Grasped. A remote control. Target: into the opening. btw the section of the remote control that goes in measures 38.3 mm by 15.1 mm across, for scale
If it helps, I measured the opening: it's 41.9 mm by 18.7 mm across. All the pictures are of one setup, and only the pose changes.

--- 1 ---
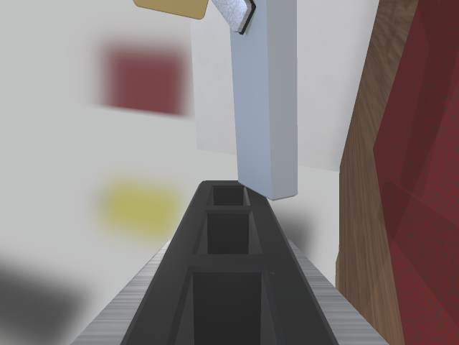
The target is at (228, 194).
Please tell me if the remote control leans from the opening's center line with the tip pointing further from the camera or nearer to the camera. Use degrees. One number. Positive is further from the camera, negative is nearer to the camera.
4.1

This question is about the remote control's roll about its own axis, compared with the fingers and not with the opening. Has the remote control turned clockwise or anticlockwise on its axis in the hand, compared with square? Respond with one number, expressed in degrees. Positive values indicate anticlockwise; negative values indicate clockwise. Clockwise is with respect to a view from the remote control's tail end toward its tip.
-7.2

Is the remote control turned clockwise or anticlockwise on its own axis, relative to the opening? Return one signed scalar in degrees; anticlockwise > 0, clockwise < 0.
22.9

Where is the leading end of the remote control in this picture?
(265, 189)

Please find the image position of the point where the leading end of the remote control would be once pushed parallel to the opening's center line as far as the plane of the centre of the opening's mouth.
(265, 194)

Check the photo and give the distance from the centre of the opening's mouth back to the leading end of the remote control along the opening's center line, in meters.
0.0023 m

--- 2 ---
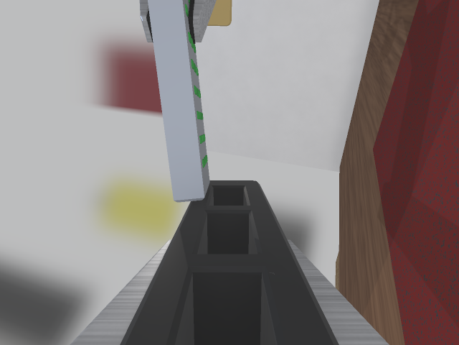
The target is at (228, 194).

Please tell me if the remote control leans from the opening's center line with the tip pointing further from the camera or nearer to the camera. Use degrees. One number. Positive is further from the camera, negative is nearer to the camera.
-0.5

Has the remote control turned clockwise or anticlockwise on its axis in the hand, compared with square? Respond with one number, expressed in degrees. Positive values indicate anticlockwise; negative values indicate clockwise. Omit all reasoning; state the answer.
0.0

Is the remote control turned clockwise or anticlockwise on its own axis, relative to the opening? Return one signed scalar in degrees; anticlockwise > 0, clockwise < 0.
0.0

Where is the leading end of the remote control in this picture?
(194, 192)

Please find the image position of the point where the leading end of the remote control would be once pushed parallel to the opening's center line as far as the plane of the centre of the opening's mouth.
(194, 194)

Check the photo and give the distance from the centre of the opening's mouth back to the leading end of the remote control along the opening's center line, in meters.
0.0008 m

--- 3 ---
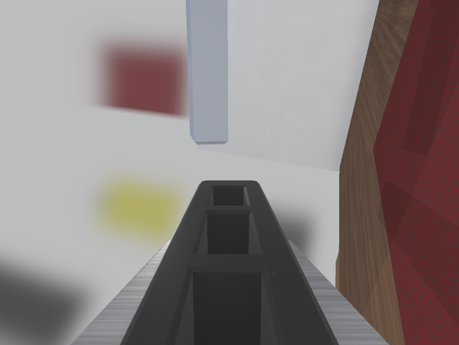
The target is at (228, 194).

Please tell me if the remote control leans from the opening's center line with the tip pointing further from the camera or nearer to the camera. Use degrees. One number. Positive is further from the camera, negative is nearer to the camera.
2.7

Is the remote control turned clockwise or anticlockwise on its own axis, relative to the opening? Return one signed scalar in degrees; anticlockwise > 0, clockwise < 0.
10.2

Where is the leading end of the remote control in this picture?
(206, 140)

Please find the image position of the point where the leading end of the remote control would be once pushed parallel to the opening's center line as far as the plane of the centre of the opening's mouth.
(207, 198)

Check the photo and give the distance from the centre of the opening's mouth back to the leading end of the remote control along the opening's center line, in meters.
0.0300 m

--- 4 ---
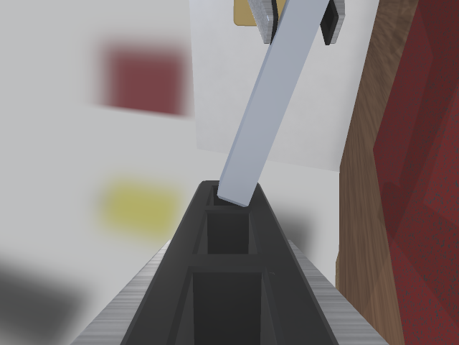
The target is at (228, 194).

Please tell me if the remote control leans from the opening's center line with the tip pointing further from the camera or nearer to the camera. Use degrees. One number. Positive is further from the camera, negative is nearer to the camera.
0.4

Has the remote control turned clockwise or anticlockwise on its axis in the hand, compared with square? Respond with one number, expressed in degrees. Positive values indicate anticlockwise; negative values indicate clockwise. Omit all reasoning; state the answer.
-0.1

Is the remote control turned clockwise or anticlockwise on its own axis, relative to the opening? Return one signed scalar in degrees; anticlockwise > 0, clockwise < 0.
0.0

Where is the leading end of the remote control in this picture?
(231, 193)

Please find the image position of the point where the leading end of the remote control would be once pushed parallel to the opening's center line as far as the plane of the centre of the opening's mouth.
(231, 198)

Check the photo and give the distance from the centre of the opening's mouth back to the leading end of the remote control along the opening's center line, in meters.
0.0026 m

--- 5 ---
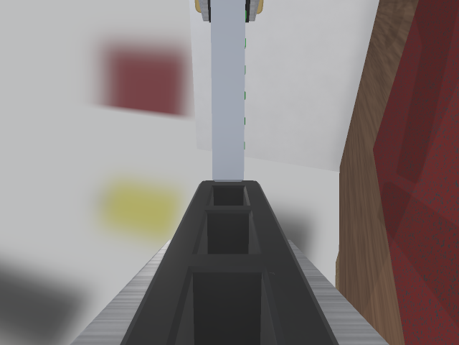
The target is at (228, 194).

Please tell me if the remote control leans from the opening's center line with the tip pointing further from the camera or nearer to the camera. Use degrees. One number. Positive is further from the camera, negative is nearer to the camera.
0.0

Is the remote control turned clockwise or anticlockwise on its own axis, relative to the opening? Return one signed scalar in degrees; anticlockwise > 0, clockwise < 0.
0.0

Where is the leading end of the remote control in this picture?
(228, 175)

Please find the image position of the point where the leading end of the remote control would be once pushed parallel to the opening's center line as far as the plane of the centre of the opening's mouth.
(228, 194)

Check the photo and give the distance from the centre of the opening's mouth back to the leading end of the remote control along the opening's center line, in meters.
0.0105 m

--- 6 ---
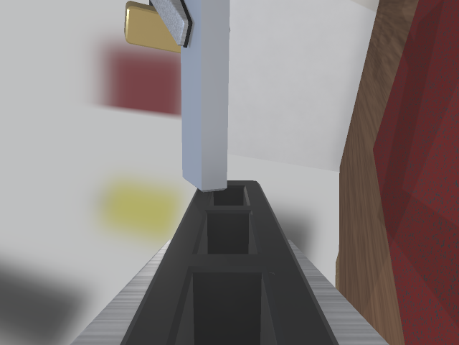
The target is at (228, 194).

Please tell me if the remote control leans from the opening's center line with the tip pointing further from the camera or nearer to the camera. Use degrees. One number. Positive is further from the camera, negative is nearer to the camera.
1.3

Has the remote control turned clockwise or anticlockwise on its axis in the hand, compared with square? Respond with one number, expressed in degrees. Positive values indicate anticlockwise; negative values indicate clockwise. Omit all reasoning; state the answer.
0.4

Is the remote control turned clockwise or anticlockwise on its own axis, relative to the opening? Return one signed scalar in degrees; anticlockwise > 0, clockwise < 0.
24.4

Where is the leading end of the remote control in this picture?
(202, 184)

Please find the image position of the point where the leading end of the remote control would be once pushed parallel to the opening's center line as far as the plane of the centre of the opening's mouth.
(202, 186)

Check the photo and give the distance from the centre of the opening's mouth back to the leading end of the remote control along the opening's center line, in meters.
0.0016 m

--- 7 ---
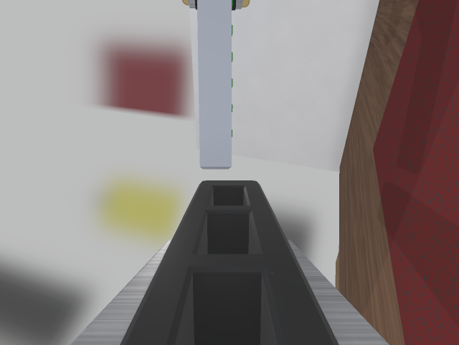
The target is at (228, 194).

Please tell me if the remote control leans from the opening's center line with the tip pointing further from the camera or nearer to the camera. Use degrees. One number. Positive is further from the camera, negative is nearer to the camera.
0.0

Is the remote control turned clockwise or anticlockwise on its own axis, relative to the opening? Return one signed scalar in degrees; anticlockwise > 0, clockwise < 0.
2.3

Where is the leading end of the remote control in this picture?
(216, 164)

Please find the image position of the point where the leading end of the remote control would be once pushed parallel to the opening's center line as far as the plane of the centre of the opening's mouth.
(216, 193)

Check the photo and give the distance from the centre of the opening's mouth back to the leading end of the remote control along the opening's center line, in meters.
0.0165 m

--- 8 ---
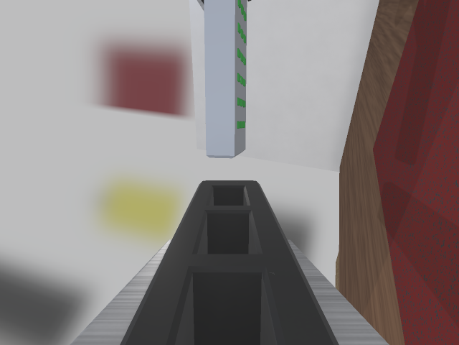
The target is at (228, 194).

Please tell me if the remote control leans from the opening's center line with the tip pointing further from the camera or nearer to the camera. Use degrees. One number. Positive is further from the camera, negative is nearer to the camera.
0.0

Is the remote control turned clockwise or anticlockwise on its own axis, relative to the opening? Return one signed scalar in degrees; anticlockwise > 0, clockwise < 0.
-11.5

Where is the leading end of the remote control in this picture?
(227, 154)

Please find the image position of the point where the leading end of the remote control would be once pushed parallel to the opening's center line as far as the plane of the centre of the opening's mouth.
(227, 189)

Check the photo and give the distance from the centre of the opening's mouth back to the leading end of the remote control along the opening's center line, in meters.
0.0206 m
